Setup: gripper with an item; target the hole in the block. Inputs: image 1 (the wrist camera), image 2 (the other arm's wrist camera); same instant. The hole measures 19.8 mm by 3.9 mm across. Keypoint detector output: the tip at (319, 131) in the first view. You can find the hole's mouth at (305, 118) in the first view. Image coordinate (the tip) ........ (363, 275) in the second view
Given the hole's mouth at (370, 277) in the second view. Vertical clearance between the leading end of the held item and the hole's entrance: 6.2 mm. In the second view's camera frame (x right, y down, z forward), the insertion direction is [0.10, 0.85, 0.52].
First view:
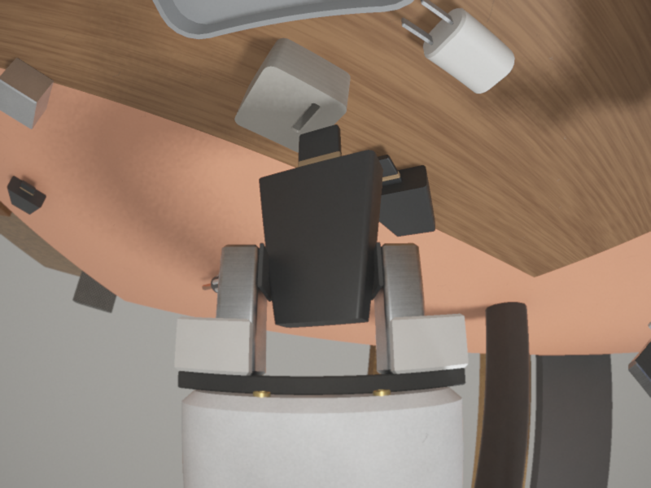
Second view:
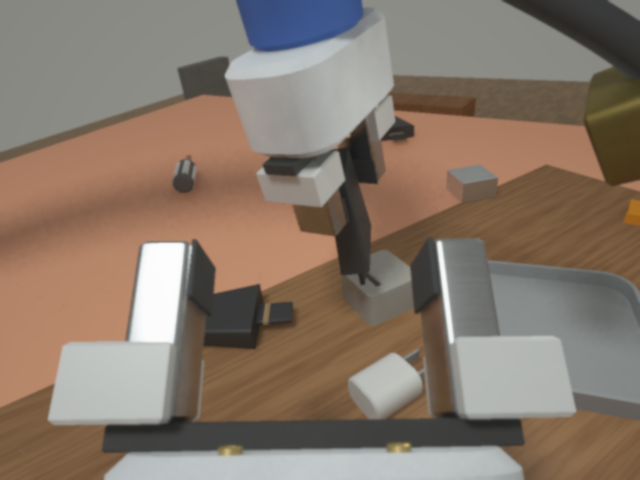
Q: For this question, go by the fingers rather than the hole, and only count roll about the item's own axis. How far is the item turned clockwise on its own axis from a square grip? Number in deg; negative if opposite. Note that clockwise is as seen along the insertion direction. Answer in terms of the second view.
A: -23

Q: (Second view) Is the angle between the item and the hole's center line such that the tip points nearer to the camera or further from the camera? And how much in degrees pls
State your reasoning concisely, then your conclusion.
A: Tip at (363, 275)
50 mm back along its center line: (348, 212)
If it were straight, that would be at (359, 208)
The difference has a component of 3.3 px nearer to the camera
At about 0.79 px/mm, that's 3.3 / 0.79 = 4.2 mm
Its tail end leans asin(4.2 / 50) = 5° that way, so its tip points further from the camera
So: 5° further

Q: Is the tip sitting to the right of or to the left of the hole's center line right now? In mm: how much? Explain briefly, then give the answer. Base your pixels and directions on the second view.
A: Tip at (363, 275), hole at (370, 277)
Gap along the axis ≈ 6.2 mm
Pushed straight in, it lands at (363, 283)
Its miss has a component of 7.1 px to the left
Scale that way ≈ 1.5 px/mm
Offset = 7.1 / 1.5 = 4.7 mm
So: 4.7 mm left

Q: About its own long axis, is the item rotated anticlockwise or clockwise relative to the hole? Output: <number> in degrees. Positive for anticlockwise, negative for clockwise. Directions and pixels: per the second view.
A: -35

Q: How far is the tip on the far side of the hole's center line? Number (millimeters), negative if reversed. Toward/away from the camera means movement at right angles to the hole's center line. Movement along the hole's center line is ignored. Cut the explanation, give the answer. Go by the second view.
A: -5.6

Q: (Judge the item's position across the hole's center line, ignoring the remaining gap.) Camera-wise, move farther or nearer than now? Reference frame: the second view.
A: Farther

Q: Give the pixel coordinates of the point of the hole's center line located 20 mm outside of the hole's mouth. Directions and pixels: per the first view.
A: (298, 149)

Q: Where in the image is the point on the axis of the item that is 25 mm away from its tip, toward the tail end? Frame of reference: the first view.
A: (319, 177)

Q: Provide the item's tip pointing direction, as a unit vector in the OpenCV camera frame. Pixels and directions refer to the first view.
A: [-0.01, -0.93, 0.37]

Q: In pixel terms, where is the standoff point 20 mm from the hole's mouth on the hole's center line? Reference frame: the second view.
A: (369, 252)

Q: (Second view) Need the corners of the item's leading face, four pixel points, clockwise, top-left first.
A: (361, 266), (366, 266), (365, 284), (360, 285)

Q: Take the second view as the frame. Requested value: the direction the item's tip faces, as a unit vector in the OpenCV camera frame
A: [0.23, 0.79, 0.57]

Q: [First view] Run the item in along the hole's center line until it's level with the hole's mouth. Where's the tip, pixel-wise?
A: (321, 122)

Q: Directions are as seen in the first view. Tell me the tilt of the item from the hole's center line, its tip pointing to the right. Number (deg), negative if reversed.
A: -8

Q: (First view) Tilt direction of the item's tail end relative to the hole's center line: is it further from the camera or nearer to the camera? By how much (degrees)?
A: 3° further

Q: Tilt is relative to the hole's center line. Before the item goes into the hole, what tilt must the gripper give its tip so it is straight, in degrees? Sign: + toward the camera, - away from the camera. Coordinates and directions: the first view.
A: -3°
